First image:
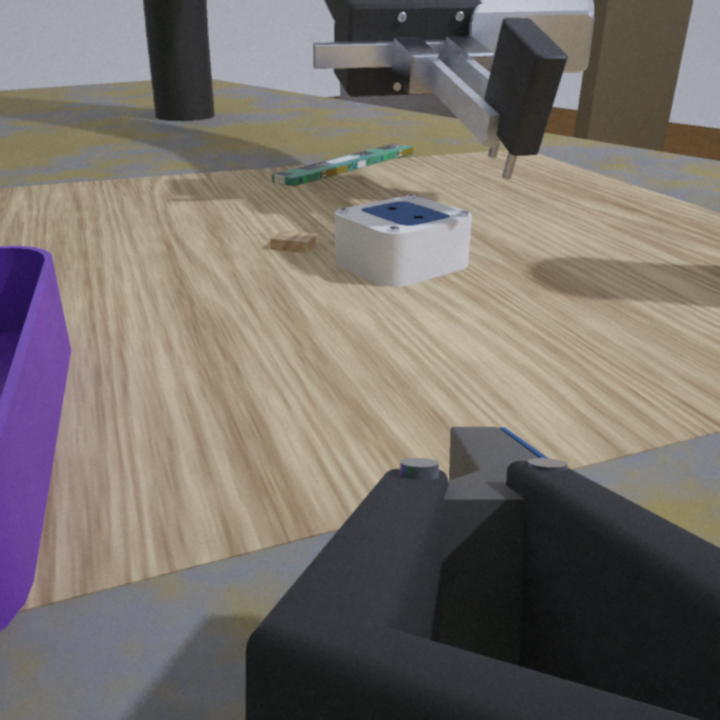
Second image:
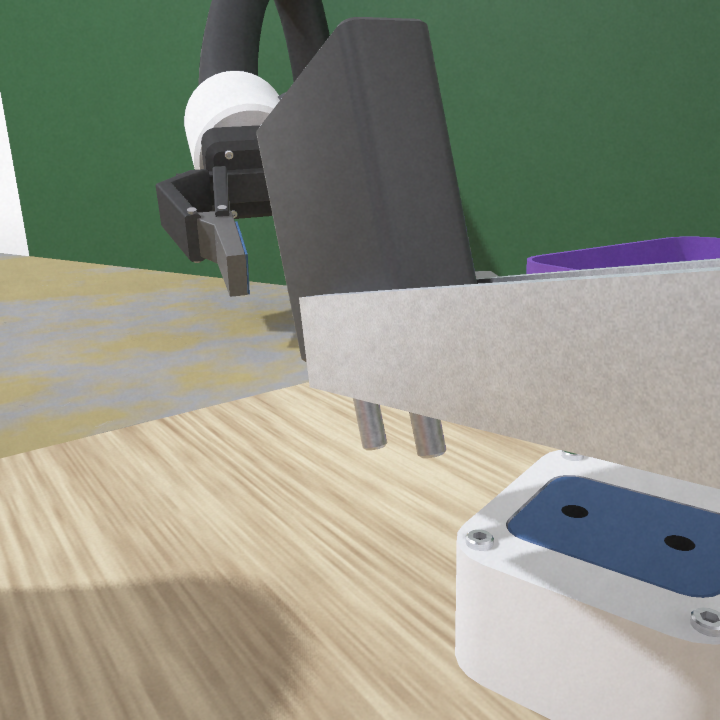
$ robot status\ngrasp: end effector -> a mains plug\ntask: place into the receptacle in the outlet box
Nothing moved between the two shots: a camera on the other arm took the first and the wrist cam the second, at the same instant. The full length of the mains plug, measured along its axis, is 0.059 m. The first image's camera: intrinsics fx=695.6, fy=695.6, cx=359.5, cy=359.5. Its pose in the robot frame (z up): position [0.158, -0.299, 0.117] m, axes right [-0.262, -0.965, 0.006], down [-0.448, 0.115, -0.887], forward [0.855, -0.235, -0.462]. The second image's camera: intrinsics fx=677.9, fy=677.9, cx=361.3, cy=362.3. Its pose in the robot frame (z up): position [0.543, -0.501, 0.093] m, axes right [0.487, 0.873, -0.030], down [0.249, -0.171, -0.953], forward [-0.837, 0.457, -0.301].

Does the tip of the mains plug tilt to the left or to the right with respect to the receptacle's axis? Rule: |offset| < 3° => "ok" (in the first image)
Left
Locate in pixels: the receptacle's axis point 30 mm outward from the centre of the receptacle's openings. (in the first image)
(407, 148)
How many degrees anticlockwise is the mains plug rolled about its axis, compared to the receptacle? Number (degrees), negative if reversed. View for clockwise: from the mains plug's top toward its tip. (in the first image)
-24.6
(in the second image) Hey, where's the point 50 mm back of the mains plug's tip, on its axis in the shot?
(341, 141)
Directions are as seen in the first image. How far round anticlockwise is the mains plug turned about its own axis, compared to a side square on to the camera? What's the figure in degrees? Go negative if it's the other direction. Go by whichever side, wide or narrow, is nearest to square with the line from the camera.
28.0
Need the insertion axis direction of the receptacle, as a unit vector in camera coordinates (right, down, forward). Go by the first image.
[-0.01, 0.89, 0.46]
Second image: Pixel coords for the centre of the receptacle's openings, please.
(624, 526)
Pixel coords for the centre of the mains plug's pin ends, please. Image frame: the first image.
(499, 166)
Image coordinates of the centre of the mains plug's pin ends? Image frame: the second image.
(401, 451)
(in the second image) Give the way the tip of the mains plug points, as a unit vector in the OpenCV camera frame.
[0.19, 0.98, 0.03]
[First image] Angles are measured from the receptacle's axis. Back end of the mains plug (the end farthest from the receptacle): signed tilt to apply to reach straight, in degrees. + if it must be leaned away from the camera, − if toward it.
16.7°
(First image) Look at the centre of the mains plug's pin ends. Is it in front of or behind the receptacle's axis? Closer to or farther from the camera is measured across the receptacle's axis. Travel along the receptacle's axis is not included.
Behind
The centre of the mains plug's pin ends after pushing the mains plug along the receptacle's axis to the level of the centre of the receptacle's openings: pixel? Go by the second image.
(403, 568)
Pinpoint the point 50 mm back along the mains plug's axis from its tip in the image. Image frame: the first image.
(528, 59)
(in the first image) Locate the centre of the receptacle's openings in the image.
(405, 212)
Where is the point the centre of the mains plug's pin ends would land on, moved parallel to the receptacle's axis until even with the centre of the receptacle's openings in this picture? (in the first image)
(494, 212)
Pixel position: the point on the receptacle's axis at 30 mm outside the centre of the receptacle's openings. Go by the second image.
(639, 372)
